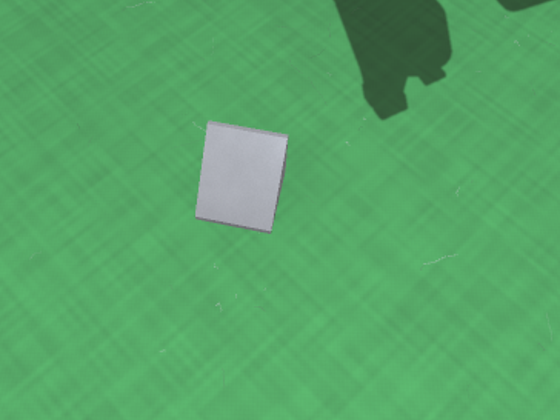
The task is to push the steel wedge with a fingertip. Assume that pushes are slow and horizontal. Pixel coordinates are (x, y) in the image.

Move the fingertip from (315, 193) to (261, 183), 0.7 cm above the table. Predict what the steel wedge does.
It slides along with almost no turn.

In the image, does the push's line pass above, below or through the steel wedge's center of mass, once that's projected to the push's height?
Through it

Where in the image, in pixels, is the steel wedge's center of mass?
(242, 174)
